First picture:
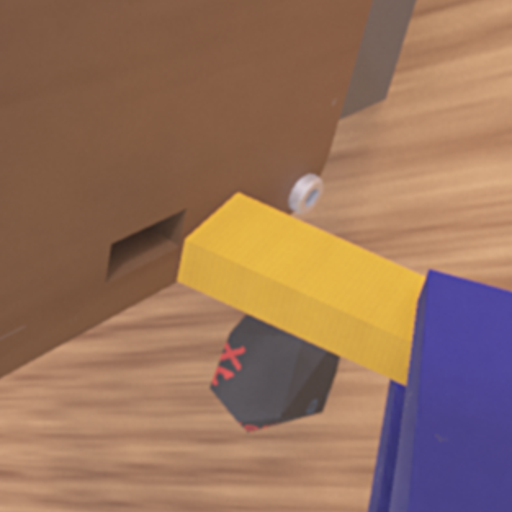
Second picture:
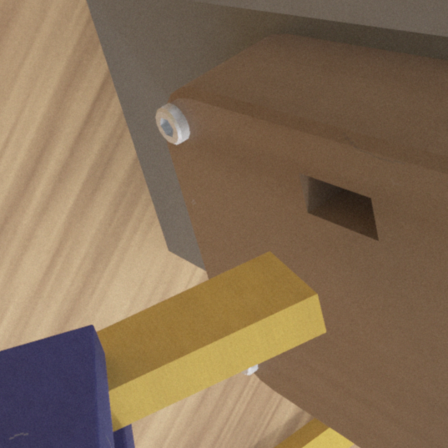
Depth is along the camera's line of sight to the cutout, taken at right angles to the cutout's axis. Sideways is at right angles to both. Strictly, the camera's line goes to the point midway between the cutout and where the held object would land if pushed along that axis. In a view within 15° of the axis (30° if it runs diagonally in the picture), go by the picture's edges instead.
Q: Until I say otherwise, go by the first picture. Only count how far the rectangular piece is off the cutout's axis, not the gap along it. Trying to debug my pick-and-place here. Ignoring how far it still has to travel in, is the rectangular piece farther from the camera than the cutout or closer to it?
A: Closer

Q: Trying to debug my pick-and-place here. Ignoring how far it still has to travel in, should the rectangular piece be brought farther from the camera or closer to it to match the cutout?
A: Farther

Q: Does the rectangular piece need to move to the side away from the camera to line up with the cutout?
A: Yes

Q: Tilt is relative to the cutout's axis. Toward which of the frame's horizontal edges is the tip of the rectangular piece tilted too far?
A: Toward the bottom edge

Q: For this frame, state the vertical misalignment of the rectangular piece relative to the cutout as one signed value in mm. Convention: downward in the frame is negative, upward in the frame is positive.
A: +4.5 mm

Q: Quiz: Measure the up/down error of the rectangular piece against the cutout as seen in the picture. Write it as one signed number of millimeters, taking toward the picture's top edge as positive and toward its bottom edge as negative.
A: +4.5 mm

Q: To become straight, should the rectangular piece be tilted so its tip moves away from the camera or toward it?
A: It should be tilted so its tip moves away from the camera.
